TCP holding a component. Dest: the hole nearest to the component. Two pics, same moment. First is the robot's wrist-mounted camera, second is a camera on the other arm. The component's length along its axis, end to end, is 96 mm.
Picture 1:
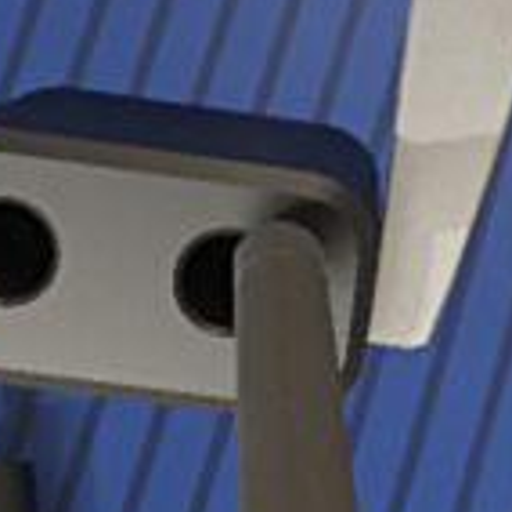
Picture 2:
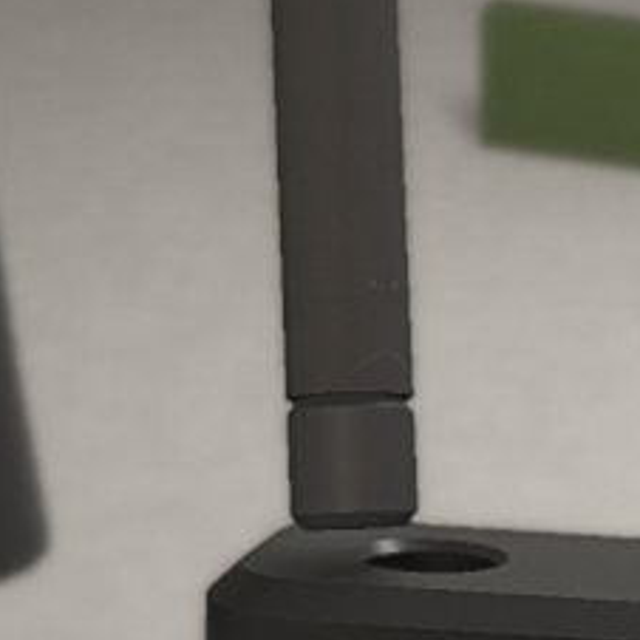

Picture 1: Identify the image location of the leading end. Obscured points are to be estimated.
[279, 260]
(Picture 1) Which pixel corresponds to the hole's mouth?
[228, 283]
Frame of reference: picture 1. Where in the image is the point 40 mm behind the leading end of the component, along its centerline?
[293, 442]
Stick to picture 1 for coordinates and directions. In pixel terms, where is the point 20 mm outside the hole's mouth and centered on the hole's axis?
[211, 321]
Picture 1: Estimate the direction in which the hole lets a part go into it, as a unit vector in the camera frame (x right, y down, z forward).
[-0.06, -0.23, 0.97]
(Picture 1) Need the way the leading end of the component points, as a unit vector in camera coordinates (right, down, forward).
[-0.14, -0.45, 0.88]
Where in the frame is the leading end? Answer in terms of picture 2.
[355, 527]
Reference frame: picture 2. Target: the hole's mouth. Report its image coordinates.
[431, 555]
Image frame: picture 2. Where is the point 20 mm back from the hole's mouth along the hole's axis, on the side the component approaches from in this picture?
[441, 296]
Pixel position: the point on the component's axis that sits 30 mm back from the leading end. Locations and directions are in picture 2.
[339, 131]
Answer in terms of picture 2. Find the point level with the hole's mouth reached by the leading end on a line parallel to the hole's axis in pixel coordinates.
[354, 561]
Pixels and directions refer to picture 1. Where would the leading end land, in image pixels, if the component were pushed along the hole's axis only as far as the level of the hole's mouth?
[280, 256]
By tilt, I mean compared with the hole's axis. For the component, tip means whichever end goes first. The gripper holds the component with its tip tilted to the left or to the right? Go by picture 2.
The tip is tilted to the right.
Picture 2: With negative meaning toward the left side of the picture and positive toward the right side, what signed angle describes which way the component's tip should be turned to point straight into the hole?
-4°
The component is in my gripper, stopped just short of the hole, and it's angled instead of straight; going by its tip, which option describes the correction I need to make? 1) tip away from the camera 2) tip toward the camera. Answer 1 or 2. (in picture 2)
1
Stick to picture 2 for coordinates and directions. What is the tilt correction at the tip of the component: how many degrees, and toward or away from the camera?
13° away from the camera
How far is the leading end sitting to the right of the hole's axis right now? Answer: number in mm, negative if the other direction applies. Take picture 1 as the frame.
5.7
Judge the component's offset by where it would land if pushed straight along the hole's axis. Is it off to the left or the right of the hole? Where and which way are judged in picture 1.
right
